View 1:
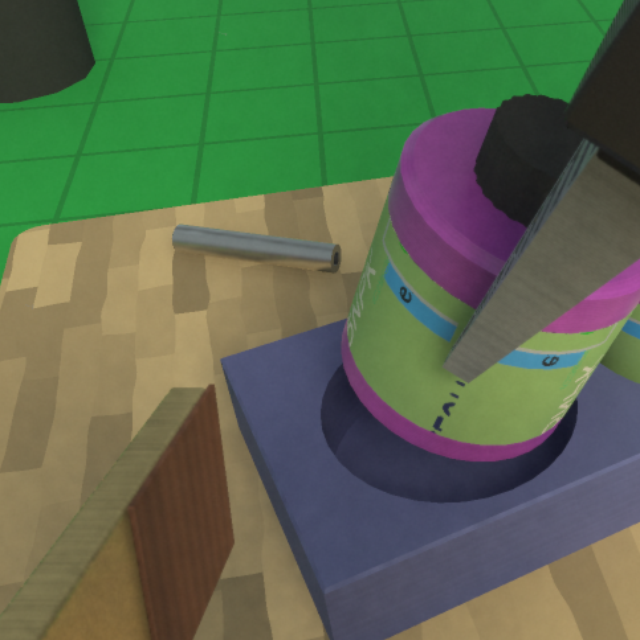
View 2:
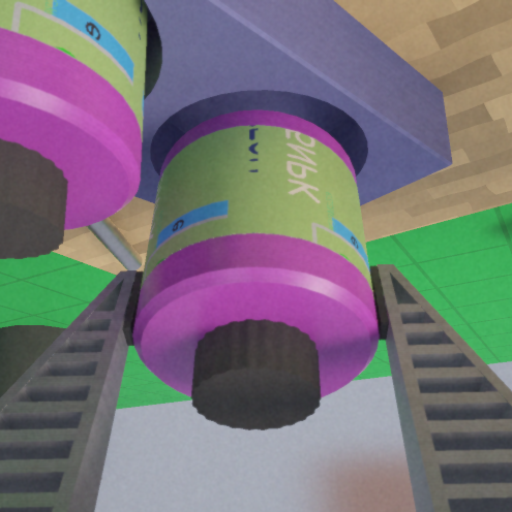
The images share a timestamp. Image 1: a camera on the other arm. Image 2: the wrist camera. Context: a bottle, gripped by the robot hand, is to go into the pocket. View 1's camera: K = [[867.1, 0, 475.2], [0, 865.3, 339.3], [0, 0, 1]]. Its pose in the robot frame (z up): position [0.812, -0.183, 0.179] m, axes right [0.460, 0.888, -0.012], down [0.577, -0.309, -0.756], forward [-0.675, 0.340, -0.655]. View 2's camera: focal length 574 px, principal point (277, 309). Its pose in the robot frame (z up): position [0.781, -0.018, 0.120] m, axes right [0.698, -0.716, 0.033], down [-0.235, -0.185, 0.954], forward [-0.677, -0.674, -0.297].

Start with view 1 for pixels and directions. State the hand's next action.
Tilt the bottle's rear end 19° left and 7° away from the camera, pivoting on its leading end. Then slide it straight in.
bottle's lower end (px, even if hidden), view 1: (454, 368)
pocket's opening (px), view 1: (449, 401)
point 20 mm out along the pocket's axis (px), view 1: (446, 340)
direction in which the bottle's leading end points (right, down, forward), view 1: [-0.32, 0.65, 0.69]
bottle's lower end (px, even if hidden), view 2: (258, 191)
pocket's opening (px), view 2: (259, 161)
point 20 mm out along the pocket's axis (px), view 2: (261, 222)
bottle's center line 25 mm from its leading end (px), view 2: (257, 255)
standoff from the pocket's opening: 11 mm
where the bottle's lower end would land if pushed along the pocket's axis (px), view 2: (257, 158)
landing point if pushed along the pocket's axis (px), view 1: (455, 400)
